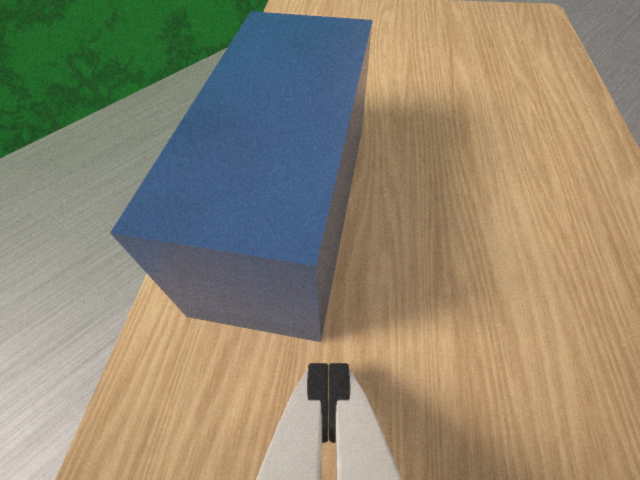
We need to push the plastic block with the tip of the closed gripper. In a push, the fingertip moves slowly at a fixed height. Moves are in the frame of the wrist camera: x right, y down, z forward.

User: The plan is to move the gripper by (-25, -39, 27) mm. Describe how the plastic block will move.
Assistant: It slides, and turns clockwise by about 5° (seen from above).

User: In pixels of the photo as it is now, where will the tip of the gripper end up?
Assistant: (273, 265)
